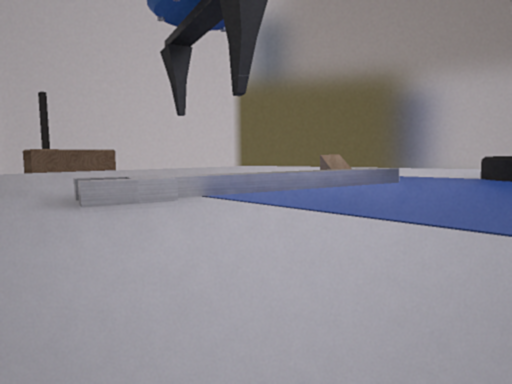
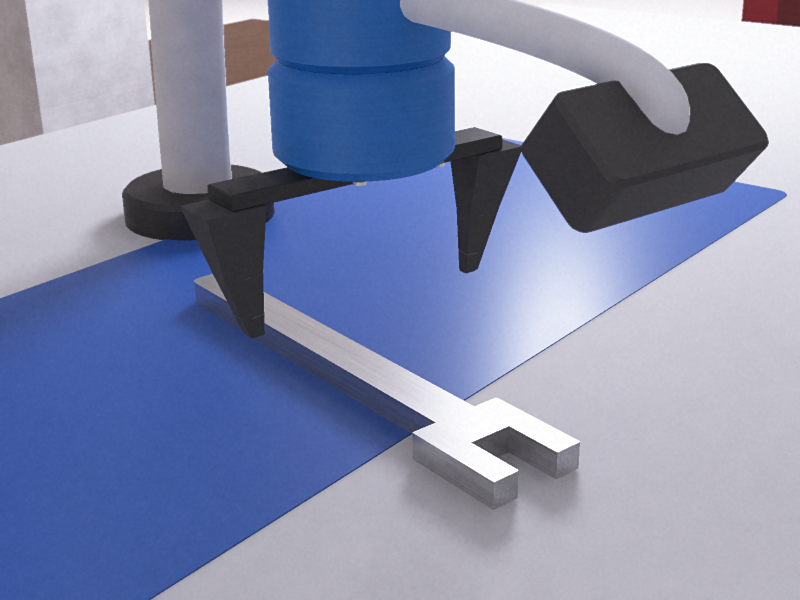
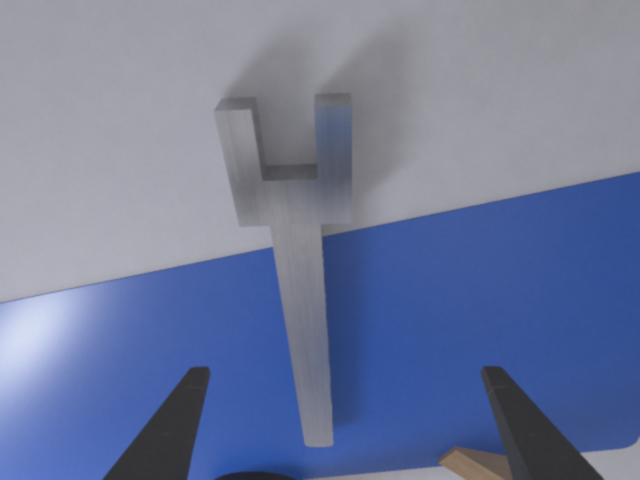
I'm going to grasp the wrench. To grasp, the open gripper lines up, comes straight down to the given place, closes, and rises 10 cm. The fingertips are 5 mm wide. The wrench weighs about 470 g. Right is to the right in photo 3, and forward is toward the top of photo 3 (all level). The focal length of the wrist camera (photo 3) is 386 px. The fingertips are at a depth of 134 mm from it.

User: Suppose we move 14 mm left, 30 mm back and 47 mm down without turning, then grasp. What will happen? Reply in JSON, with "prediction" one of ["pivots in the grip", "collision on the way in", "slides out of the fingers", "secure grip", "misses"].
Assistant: {"prediction": "secure grip"}

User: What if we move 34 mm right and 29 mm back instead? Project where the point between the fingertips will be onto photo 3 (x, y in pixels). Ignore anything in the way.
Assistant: (428, 411)

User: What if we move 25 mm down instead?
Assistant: (342, 314)
